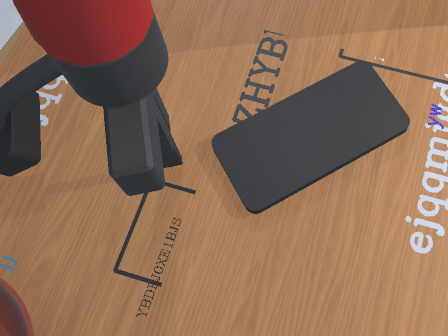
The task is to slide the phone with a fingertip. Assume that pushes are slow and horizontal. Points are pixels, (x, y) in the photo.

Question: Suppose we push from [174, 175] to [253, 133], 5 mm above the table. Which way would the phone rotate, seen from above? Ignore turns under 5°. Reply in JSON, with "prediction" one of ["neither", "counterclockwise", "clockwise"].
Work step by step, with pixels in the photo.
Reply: In the photo, it goes mostly right.
The center of mass is at [311, 133].
The push's line passes above the center of mass.
Pushing right, above the center of mass, turns it clockwise.
Answer: {"prediction": "clockwise"}
